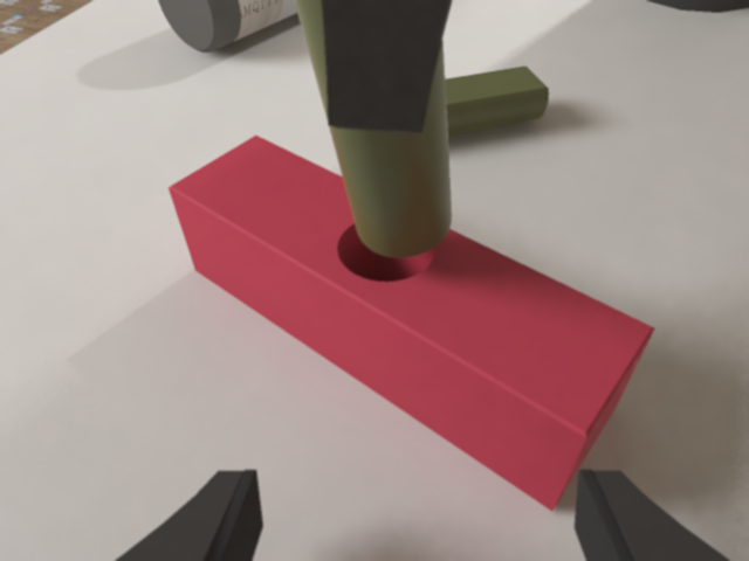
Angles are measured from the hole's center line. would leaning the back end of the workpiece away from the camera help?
yes

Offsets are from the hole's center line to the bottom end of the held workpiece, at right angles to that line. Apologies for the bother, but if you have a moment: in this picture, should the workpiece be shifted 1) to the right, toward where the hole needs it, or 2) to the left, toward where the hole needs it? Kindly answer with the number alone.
2

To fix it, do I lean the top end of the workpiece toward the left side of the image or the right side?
Right side

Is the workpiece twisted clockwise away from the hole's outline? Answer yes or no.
No
